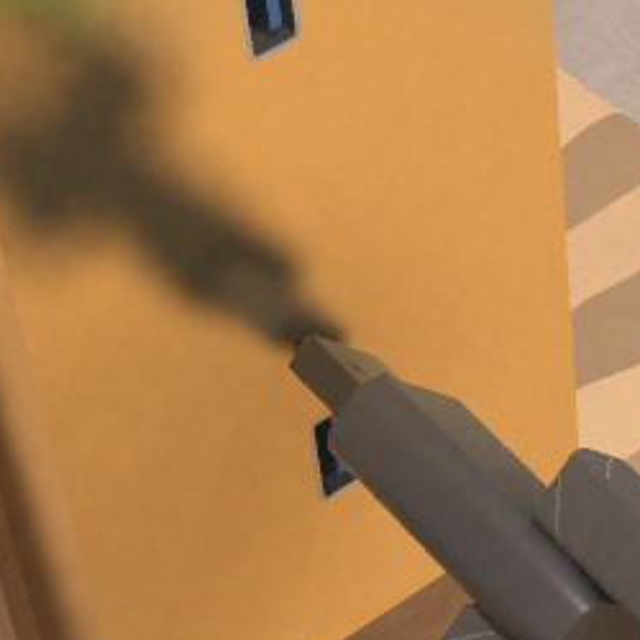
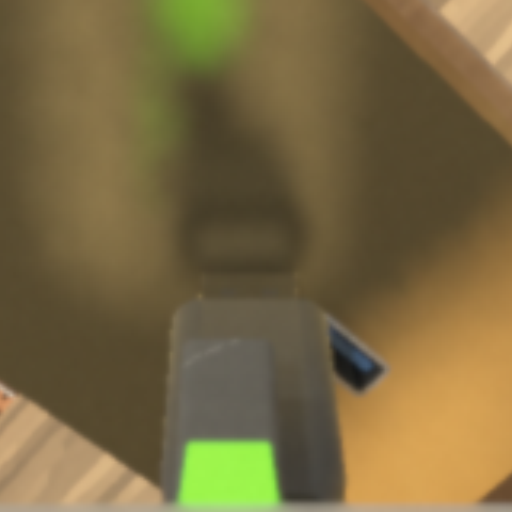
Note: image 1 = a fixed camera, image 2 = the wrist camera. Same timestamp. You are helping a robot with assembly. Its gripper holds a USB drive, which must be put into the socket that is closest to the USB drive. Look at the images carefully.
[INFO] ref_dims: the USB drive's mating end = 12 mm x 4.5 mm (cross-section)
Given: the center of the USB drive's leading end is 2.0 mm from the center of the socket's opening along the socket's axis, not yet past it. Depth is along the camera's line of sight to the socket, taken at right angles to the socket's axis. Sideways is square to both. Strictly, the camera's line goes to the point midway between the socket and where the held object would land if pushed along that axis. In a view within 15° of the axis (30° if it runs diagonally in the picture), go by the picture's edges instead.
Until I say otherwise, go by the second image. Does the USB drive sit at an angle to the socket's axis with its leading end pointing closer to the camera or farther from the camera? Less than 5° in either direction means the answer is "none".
none

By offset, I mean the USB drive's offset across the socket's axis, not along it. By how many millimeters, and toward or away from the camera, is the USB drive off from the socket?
13.2 mm toward the camera.

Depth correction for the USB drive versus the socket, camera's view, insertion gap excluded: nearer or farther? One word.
farther

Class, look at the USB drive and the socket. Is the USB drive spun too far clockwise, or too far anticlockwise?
anticlockwise

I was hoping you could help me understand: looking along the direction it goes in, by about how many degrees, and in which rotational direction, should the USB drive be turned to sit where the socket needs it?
41.5° clockwise
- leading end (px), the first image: (332, 360)
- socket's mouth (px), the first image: (337, 451)
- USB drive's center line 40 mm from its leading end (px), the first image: (549, 581)
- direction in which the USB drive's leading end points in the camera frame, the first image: [-0.61, -0.52, 0.60]
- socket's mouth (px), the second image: (340, 355)
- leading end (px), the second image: (248, 288)
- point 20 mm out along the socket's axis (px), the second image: (357, 436)
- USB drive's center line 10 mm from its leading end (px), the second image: (249, 326)
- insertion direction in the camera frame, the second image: [-0.03, -0.59, 0.81]
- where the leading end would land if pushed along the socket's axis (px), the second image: (247, 281)
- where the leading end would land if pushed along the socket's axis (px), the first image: (321, 350)

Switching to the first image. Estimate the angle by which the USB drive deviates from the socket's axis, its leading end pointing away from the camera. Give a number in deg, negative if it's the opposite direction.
1.4

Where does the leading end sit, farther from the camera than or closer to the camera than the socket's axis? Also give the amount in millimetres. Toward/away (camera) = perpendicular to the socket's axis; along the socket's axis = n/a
closer, 15.4 mm

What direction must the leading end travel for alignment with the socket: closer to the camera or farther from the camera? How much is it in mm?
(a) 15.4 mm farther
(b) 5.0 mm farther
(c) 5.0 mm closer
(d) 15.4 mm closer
a
